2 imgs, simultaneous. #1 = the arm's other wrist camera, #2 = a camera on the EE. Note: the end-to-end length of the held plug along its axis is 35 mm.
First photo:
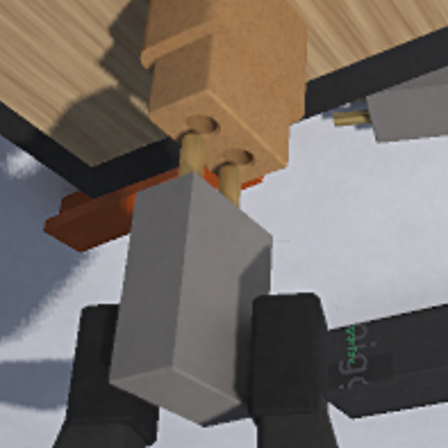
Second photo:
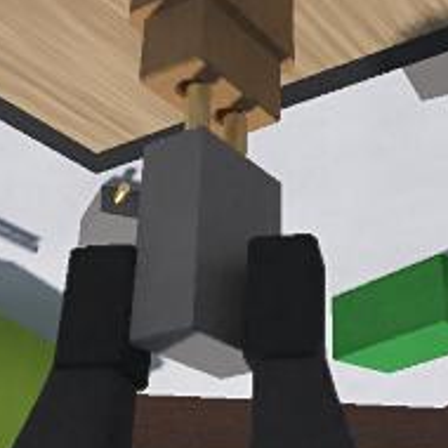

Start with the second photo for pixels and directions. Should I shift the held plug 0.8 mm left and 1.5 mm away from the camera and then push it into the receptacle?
Yes. It's already straight, so go ahead.

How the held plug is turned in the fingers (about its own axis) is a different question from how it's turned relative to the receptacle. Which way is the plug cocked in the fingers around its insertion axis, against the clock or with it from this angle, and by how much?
Against the clock, 24°

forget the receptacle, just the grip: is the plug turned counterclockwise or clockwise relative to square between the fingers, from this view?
counterclockwise
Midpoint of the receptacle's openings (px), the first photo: (220, 143)
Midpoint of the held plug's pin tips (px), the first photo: (213, 156)
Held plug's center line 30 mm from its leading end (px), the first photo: (193, 362)
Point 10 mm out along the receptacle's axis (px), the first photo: (213, 205)
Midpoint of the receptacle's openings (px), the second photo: (212, 103)
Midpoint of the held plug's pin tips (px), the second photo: (218, 104)
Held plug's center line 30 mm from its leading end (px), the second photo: (209, 317)
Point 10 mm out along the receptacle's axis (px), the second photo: (209, 168)
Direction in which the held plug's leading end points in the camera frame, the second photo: [-0.04, -0.88, 0.47]
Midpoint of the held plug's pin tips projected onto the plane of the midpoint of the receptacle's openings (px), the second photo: (218, 97)
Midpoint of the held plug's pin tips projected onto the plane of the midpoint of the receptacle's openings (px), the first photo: (213, 150)
